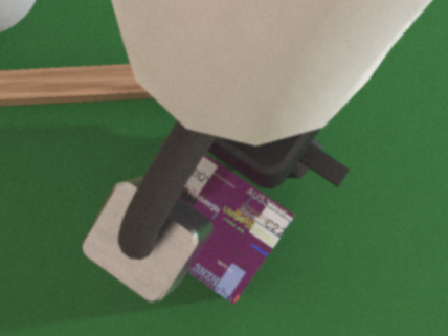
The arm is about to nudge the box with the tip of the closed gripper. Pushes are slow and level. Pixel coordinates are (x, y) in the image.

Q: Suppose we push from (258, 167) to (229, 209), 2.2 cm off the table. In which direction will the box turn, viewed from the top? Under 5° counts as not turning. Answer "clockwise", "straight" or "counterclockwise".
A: straight
